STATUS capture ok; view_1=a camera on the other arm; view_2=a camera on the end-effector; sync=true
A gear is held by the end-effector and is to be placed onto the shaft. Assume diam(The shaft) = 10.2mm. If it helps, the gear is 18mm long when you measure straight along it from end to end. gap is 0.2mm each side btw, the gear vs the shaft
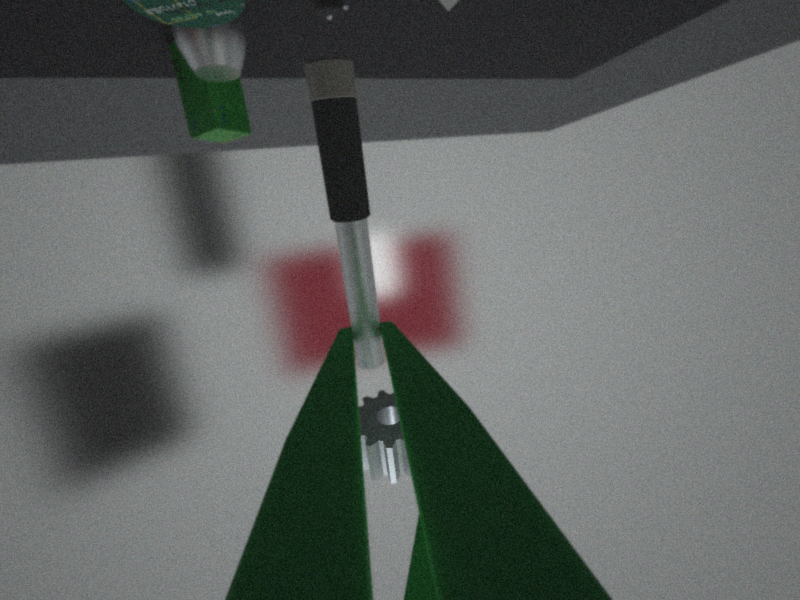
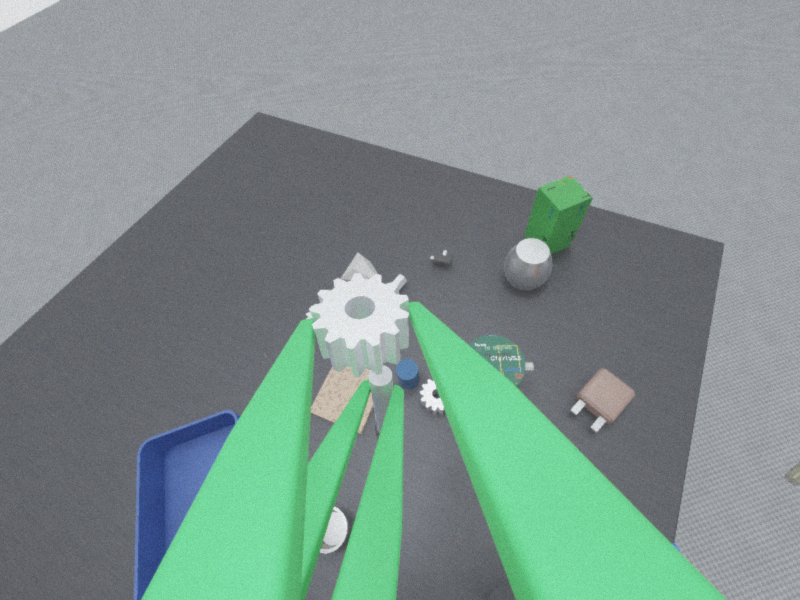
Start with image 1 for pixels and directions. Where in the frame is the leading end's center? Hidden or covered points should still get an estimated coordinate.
x=389, y=415
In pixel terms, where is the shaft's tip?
x=371, y=361
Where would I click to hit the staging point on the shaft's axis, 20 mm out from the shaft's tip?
x=377, y=404
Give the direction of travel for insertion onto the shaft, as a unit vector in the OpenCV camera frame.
[-0.09, -0.91, -0.40]
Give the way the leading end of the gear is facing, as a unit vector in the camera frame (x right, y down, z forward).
[-0.09, -0.91, -0.40]
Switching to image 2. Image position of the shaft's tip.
x=380, y=375
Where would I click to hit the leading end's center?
x=364, y=337
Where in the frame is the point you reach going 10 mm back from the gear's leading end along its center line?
x=362, y=321
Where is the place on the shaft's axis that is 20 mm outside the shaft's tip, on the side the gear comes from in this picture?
x=377, y=348
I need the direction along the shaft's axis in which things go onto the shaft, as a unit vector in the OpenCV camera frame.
[0.02, 0.67, 0.74]
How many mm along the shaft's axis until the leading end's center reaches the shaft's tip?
26.0 mm
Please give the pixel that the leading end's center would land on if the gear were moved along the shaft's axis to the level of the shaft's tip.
x=370, y=373
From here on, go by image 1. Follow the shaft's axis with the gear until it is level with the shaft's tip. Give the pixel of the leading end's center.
x=382, y=360
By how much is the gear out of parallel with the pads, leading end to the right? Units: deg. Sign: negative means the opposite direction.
0
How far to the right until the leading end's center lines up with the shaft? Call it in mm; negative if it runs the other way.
-4.3
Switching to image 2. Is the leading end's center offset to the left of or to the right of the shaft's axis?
left
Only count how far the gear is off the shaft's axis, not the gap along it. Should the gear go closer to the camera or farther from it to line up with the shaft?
Closer
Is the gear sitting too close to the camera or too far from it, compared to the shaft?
Too far
